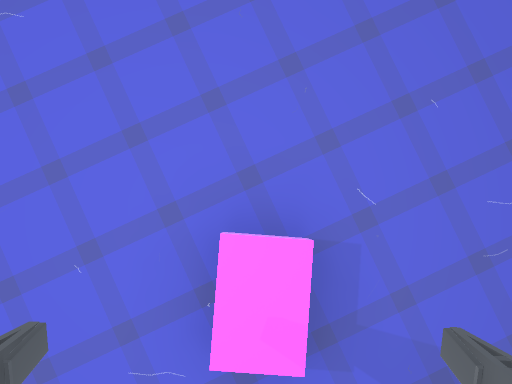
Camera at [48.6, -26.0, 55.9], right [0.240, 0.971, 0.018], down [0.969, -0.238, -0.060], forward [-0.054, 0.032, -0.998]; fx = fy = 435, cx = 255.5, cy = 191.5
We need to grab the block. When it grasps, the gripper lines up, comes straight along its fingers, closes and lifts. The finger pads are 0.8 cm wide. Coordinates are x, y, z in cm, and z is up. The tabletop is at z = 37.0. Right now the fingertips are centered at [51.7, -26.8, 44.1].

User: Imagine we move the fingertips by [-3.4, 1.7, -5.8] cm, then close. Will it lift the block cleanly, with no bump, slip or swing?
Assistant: No

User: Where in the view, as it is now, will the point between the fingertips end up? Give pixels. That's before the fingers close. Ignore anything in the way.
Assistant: [268, 205]
